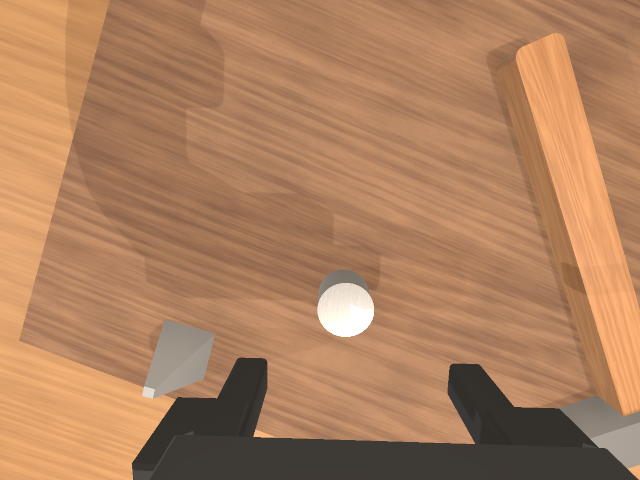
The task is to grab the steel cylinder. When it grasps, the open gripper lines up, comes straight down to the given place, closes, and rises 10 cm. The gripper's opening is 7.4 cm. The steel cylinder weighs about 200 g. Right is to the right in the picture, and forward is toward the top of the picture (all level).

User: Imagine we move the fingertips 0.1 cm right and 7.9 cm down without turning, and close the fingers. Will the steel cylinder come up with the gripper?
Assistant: Yes.

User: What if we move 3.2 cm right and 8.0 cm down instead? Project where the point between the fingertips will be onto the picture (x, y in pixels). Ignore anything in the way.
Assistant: (396, 306)

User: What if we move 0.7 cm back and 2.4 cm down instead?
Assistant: (352, 360)

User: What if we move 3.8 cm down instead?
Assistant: (351, 334)

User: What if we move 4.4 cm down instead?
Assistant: (350, 330)

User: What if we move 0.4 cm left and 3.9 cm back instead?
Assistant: (347, 459)
